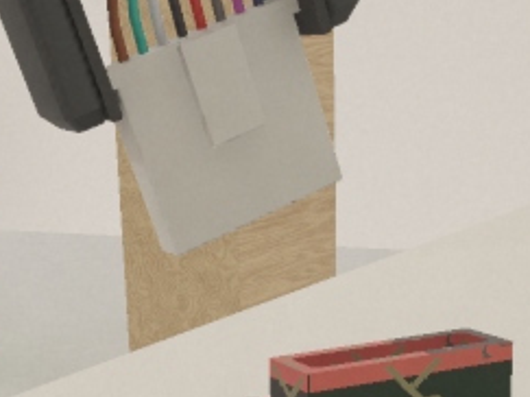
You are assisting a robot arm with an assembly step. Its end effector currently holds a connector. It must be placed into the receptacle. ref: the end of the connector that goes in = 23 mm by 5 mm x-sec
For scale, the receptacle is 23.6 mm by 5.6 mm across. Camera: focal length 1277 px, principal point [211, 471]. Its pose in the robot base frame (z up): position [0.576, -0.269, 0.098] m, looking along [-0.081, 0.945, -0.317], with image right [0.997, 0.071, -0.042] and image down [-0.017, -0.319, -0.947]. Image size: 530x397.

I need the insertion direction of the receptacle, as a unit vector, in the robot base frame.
[0.00, 0.00, -1.00]
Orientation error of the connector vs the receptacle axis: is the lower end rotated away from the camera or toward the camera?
away
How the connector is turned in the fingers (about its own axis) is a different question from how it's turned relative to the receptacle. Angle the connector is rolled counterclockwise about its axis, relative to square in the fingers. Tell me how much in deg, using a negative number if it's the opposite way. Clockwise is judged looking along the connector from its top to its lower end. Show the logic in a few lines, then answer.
Across its lower end, its midline runs from [170, 255] to [334, 178]
Square in the fingers, that would run from [167, 254] to [338, 178]
So it's rolled about 4° counterclockwise
Answer: 4
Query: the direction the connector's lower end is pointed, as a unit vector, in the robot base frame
[0.28, 0.13, -0.95]
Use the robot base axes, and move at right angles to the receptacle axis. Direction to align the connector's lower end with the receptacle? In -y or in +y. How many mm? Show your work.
Move right ≈ 15.8 mm, along [1.00, -0.01, 0.00]
Move away from the camera ≈ -9.6 mm, along [0.01, 1.00, 0.00]
y: 15.8 × -0.01 + -9.6 × 1.0 = -9.8 mm
Answer: 9.8 mm -y
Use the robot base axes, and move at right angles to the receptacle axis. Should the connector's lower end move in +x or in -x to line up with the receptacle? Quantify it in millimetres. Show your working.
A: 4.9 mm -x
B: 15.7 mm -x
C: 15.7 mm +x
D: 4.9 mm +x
Move right ≈ 15.8 mm, along [1.00, -0.01, 0.00]
Move away from the camera ≈ -9.6 mm, along [0.01, 1.00, 0.00]
x: 15.8 × 1.0 + -9.6 × 0.01 = 15.7 mm
Answer: C
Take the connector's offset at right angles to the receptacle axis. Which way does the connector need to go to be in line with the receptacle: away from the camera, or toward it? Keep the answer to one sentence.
It needs to go toward the camera.
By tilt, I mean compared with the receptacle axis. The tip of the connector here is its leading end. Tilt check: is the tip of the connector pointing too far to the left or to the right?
right
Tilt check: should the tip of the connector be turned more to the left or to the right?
left
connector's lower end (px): [254, 215]
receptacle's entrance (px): [392, 349]
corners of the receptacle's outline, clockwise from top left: [289, 358], [463, 331], [491, 340], [313, 368]
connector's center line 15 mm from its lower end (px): [212, 92]
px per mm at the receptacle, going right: 8.8
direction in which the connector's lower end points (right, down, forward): [0.33, 0.86, 0.40]
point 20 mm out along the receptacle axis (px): [392, 170]
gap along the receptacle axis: 14.3 mm
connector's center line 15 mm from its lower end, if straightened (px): [250, 83]
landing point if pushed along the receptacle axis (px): [257, 334]
